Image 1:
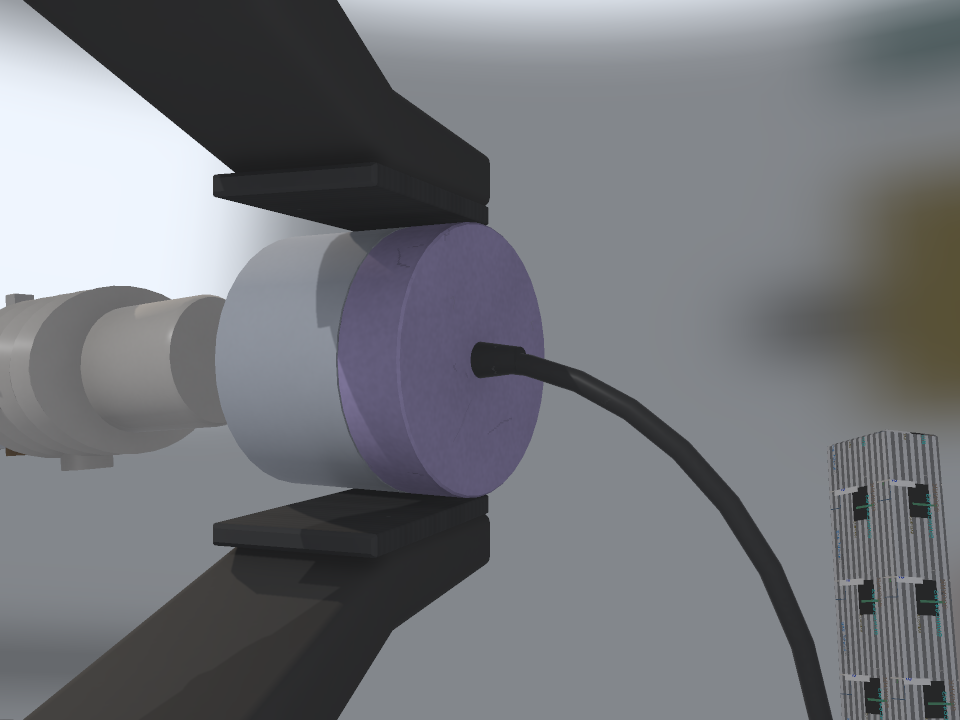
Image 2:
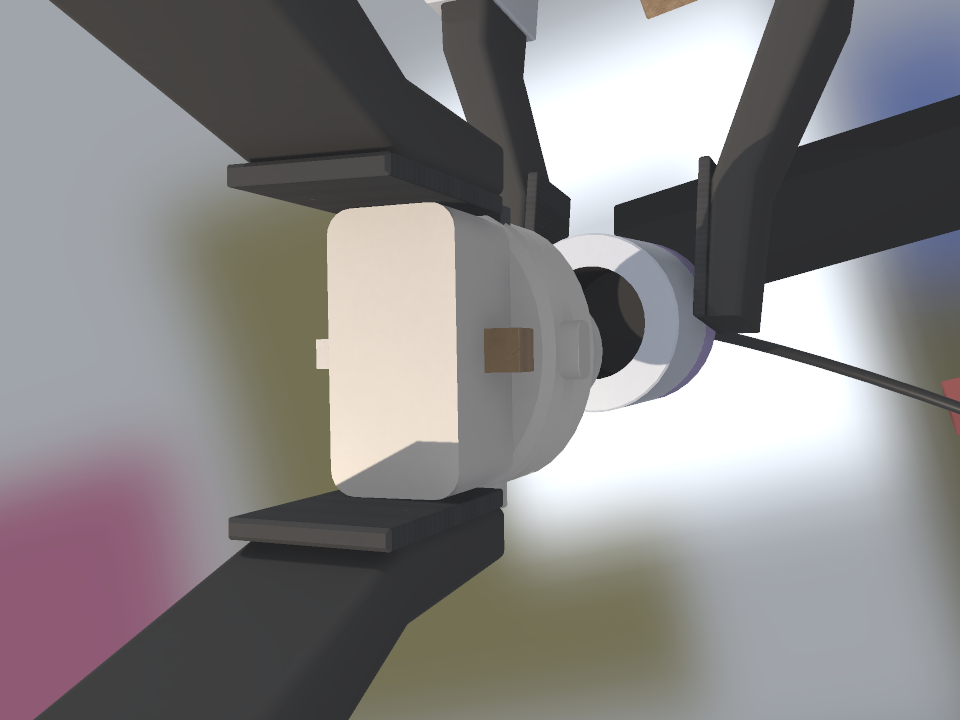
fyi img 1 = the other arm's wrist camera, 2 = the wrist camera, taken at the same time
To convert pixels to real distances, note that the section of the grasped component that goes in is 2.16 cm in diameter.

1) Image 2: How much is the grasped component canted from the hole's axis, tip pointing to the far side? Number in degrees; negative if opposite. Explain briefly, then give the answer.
If it were straight, the grasped component would be seen about 23° from end-on
It's seen about 18° from end-on
Its rear end leans 23 - 18 = 5° to the near side, so its tip points to the far side
Answer: 5
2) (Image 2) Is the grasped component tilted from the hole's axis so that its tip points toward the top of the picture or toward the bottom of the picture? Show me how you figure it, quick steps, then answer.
Tip at [545, 351]
50 mm back along its center line: [427, 351]
If it were straight, that would be at [400, 364]
The difference has a component of 10.9 px toward the top of the picture
At about 7.46 px/mm, that's 10.9 / 7.46 = 1.5 mm
Its rear end leans asin(1.5 / 50) = 2° that way, so its tip points toward the bottom of the picture
Answer: down
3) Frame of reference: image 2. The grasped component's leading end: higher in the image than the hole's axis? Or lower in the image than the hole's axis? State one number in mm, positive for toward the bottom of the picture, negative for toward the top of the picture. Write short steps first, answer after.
Tip at [545, 351], hole at [590, 323]
Gap along the axis ≈ 23.1 mm
Pushed straight in, it lands at [590, 347]
Its miss has a component of 24.7 px toward the bottom of the picture
Scale that way ≈ 5.02 px/mm
Offset = 24.7 / 5.02 = 4.9 mm
Answer: 4.9
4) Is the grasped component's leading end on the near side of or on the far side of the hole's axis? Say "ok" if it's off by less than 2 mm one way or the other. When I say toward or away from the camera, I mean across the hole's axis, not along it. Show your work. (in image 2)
Image 2: tip at [545, 351], hole at [590, 323]
Image 1: tip at [218, 359], hole at [305, 359]
Let g be the gap along the axis, d the offset away from image 2's camera, and s the offset downward in image 2
s ≈ 4.9 mm
In image 2 it looks 8.1 mm out along the axis: 0.35 g + 0.94 d - 0.03 s = 8.1
In image 1 it looks 13.9 mm out along the axis: 0.75 g - 0.03 d - 0.67 s = 13.9
Solving: g = 22.9 mm, d = 0.2 mm
Answer: ok
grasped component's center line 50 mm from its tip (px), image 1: [22, 382]
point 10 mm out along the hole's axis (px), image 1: [255, 359]
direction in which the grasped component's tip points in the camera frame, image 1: [0.86, -0.08, -0.50]
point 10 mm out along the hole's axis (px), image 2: [571, 323]
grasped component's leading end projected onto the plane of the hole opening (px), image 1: [327, 359]
